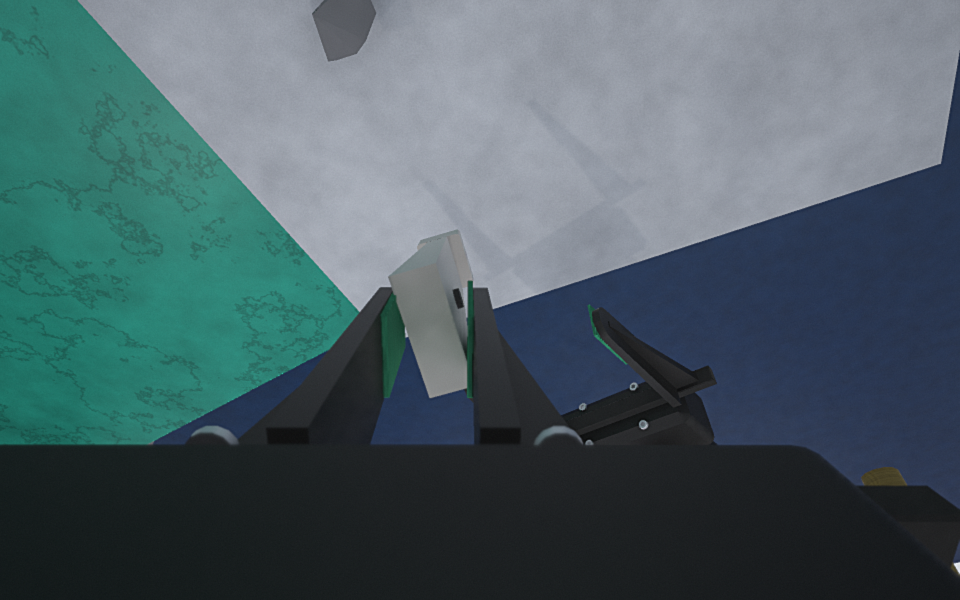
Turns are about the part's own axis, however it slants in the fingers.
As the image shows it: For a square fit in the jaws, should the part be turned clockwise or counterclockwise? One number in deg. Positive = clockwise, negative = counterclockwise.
+17
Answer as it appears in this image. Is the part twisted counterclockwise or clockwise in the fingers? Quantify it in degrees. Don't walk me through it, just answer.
Counterclockwise, 17°
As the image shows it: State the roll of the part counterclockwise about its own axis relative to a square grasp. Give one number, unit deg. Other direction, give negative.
+17
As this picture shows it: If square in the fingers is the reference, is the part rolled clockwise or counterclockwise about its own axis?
Counterclockwise
